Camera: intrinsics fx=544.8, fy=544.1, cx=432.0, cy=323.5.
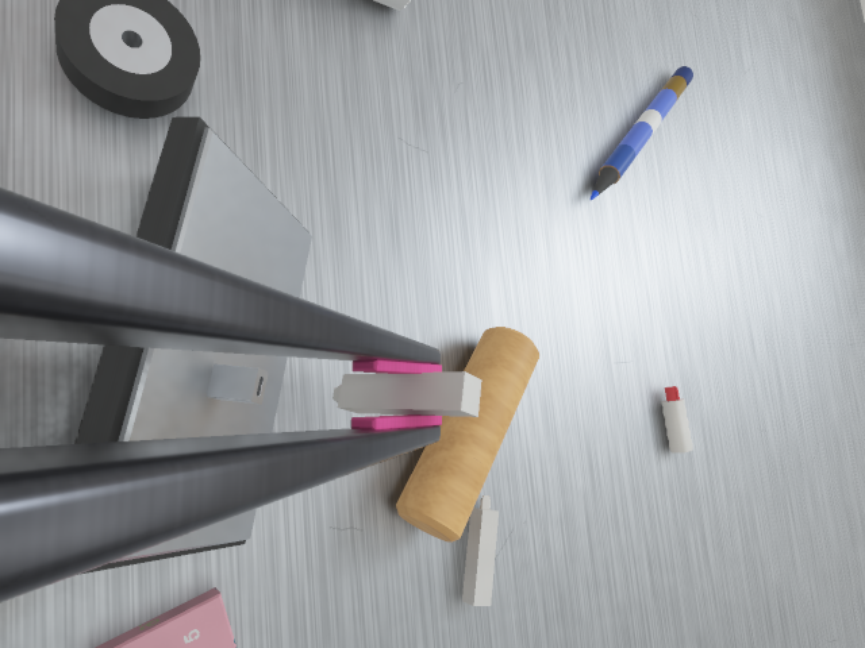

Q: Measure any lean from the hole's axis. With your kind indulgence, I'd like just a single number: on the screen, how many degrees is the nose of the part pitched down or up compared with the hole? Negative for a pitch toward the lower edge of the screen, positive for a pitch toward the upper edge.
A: -4°
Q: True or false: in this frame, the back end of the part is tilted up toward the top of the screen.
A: True
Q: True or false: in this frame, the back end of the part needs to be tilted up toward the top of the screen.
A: False
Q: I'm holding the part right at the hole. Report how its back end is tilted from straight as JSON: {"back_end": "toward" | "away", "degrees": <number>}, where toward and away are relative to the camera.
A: {"back_end": "toward", "degrees": 21}
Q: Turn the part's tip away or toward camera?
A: toward
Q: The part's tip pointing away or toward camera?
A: away
